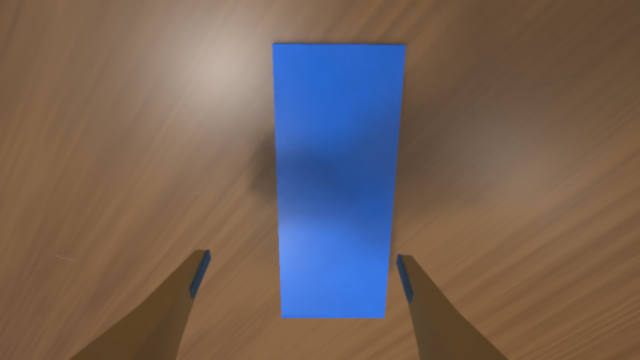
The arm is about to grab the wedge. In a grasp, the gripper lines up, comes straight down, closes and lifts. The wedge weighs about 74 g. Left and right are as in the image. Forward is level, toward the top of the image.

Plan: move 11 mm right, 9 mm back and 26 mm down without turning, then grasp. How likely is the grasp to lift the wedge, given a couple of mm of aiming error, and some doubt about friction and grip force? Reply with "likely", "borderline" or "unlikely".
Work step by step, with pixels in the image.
Open fingertips: (255, 228) and (405, 232)
Their height above the table: 11 mm
Way in: clear.
The fingers overlap it by 8 mm from their tips.
Width at the pads: 46 mm
Once gripped, the pads press on it head-on.
Weight: about 74 g
Center of mass: (333, 221), 4 mm horizontally from the middle of where it's gripped
The pads can hold that.
Answer: likely

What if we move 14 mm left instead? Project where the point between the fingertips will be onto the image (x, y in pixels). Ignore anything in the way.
(266, 256)

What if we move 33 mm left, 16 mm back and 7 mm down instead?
(222, 274)

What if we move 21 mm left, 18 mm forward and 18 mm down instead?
(251, 188)

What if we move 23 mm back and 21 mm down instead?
(307, 263)

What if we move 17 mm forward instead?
(303, 218)
